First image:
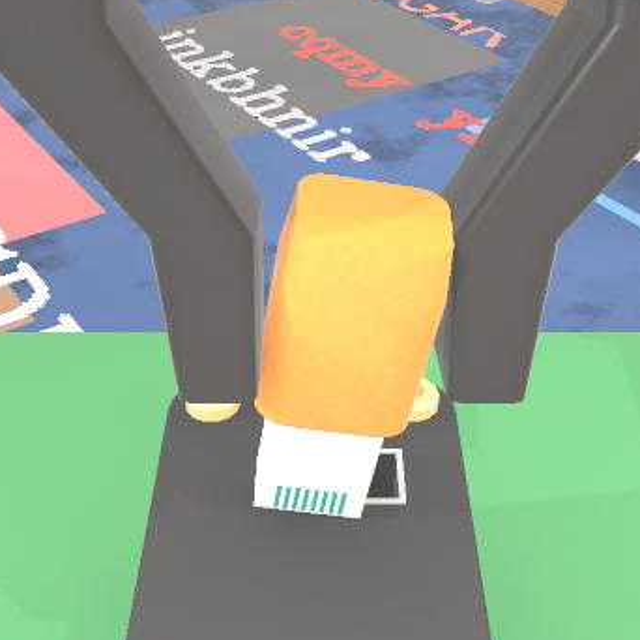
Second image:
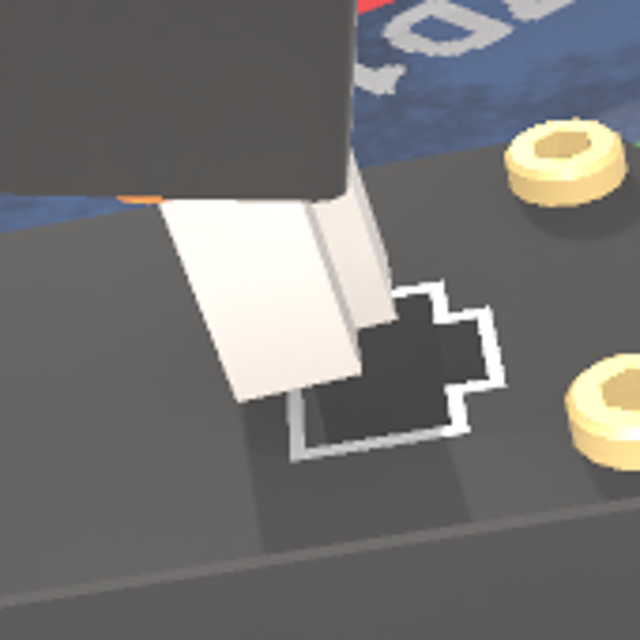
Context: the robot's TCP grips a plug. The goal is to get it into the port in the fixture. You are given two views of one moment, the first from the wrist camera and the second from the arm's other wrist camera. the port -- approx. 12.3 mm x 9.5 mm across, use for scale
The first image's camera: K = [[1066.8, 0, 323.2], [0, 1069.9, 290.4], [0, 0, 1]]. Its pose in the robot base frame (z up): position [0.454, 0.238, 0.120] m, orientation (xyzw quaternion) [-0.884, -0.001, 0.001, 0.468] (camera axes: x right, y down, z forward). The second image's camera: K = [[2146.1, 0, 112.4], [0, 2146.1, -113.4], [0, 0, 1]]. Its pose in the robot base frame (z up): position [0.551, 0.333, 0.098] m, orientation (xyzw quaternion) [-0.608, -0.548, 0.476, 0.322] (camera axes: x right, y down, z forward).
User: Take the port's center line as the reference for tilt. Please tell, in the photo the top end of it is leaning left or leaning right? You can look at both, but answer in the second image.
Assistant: left
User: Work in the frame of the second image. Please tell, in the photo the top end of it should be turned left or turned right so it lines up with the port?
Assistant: right
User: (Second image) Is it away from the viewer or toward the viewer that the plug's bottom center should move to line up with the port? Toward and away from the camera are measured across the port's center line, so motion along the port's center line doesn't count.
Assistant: toward
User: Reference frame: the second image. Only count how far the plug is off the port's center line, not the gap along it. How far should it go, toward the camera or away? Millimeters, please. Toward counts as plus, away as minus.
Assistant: +4.4 mm
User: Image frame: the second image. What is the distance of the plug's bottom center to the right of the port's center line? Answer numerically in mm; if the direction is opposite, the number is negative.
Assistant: -3.4
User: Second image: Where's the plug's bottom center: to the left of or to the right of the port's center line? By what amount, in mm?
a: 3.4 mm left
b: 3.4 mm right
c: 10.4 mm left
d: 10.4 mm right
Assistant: a
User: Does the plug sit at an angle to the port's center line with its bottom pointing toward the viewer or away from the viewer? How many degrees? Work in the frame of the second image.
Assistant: away, 9 degrees
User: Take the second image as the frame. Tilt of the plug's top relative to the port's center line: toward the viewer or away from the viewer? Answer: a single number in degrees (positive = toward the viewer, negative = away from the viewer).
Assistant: 9
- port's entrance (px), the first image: (343, 475)
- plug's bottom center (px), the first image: (307, 490)
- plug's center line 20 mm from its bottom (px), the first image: (339, 357)
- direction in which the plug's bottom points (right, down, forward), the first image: [-0.17, 0.77, 0.62]
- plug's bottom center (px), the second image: (293, 314)
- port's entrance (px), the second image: (370, 367)
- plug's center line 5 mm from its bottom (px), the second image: (267, 245)
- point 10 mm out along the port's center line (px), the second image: (334, 200)
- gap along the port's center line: 1.3 mm
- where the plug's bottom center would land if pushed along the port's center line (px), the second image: (298, 335)
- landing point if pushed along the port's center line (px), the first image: (307, 498)
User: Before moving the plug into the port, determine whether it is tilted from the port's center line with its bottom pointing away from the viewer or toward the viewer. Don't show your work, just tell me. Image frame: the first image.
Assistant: away
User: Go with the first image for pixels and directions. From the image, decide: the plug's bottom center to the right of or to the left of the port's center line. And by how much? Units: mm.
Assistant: left, 4.1 mm
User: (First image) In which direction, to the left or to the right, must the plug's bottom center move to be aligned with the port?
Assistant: right
